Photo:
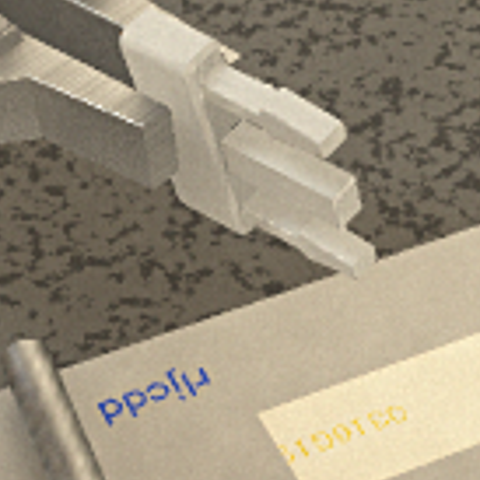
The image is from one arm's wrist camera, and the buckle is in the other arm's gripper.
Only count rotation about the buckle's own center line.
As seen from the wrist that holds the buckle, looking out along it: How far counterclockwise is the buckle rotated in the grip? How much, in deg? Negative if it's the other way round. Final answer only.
-12
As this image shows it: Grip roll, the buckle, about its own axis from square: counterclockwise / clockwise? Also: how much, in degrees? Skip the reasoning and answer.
12° counterclockwise
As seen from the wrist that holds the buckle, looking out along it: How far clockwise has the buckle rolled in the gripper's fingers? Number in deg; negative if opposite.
12
